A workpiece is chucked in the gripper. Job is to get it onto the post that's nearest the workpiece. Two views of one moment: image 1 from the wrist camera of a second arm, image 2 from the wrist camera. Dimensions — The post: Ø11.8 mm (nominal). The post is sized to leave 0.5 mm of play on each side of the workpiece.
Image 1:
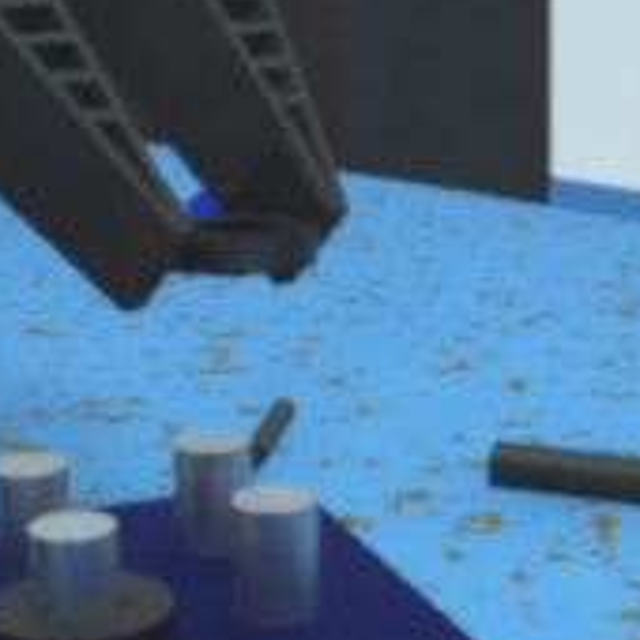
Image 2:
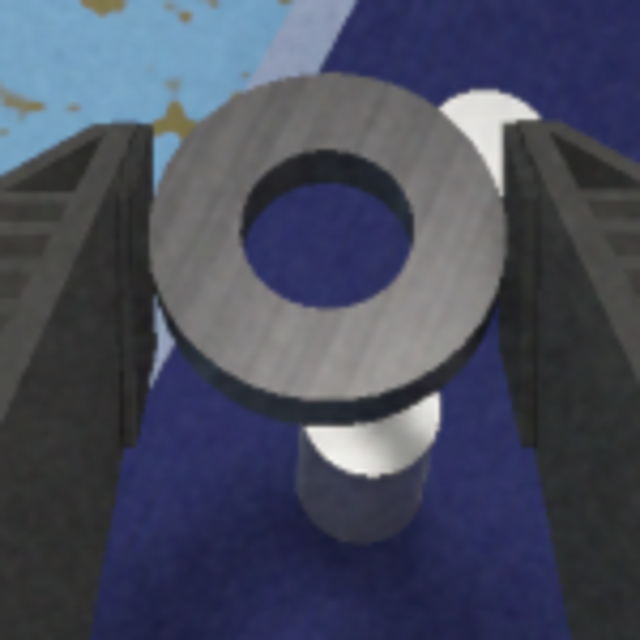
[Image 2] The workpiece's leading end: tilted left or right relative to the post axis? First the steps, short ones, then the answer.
Leading end at [327, 259]
10 mm back along its center line: [326, 196]
If it were straight, that would be at [333, 194]
The difference has a component of 6.3 px left
At about 14.17 px/mm, that's 6.3 / 14.17 = 0.4 mm
Its tail end leans asin(0.4 / 10) = 2° that way, so its leading end points right
Answer: right
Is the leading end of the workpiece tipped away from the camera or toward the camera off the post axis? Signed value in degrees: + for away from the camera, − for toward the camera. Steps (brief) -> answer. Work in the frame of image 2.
If it were straight, the workpiece would be seen about 27° from end-on
It's seen about 26° from end-on
Its tail end leans 27 - 26 = 1° toward the camera, so its leading end points away from the camera
Answer: +1
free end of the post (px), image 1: [211, 441]
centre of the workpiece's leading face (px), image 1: [230, 261]
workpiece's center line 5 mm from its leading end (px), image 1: [230, 228]
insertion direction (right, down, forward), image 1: [0.05, 0.92, 0.39]
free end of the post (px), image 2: [370, 407]
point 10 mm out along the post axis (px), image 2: [378, 358]
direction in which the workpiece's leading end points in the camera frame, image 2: [0.01, 0.62, 0.78]
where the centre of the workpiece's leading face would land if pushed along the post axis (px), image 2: [313, 404]
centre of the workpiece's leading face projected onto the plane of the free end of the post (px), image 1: [236, 434]
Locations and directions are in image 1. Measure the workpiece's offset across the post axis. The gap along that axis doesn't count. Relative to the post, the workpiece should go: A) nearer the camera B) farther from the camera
A
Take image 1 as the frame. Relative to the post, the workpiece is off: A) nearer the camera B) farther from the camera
B
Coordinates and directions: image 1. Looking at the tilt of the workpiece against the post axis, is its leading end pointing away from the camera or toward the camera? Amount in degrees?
toward, 2 deg
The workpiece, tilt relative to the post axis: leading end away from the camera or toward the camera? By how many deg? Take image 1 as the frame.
toward, 2 deg
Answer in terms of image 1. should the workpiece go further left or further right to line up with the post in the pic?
further left
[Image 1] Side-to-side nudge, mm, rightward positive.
-3.8 mm
